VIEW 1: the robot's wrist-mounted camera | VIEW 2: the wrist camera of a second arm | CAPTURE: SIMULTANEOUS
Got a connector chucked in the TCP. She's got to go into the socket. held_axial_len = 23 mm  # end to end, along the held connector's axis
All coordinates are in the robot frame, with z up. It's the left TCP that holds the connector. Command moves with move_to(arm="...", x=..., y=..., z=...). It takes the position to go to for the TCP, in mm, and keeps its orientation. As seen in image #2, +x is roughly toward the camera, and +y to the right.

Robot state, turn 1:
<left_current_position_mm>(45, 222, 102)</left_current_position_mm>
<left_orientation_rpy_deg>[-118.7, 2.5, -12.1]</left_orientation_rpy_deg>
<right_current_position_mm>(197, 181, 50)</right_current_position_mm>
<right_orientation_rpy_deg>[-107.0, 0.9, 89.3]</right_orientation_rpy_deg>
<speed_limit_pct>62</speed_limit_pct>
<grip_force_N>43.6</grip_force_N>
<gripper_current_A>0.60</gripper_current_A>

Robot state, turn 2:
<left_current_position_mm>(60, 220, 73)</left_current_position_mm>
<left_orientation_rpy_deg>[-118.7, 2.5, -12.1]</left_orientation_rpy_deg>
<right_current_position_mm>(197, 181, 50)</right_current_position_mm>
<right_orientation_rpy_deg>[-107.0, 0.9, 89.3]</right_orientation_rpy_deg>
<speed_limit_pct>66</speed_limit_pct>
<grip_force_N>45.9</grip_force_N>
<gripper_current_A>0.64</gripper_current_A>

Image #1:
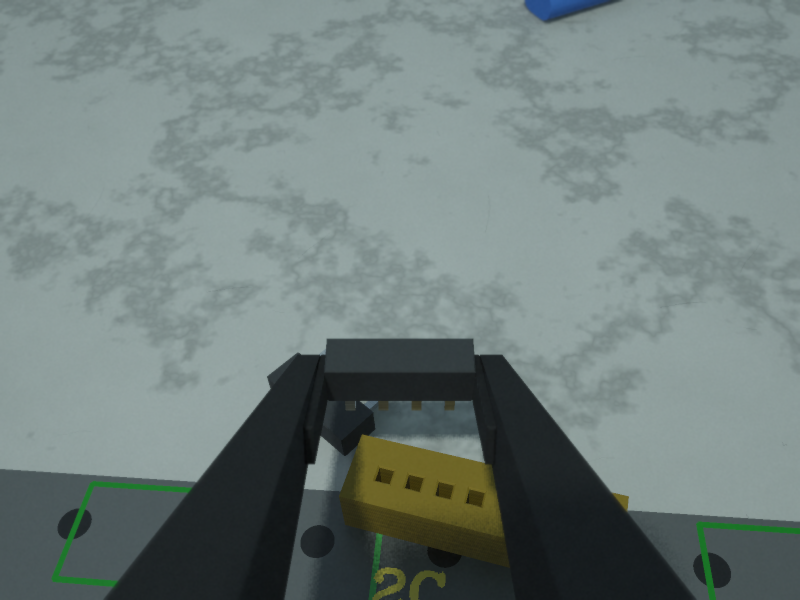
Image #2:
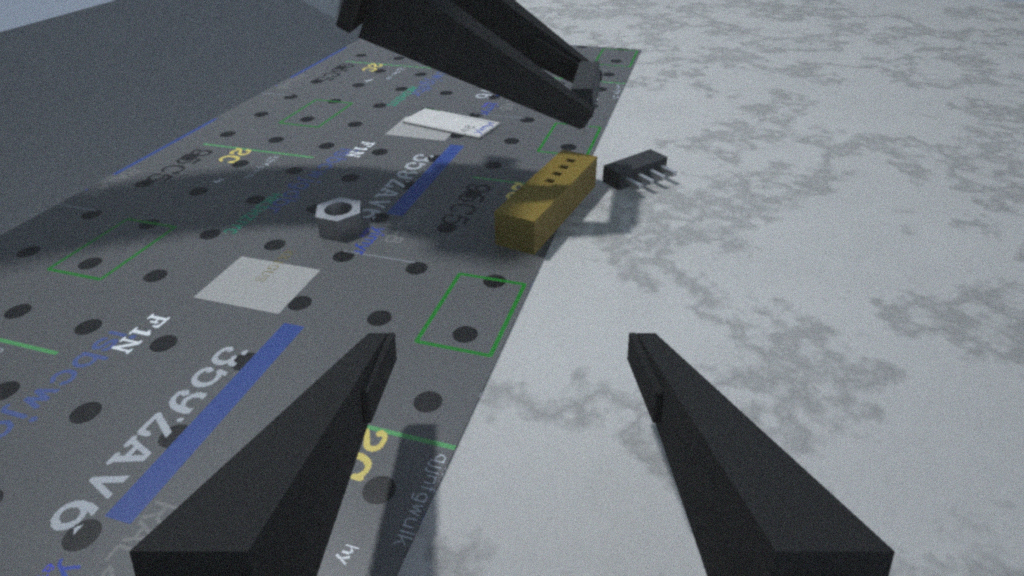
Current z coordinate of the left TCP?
73
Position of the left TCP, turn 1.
(45, 222, 102)
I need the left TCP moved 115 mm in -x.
move_to(arm="left", x=-55, y=220, z=73)
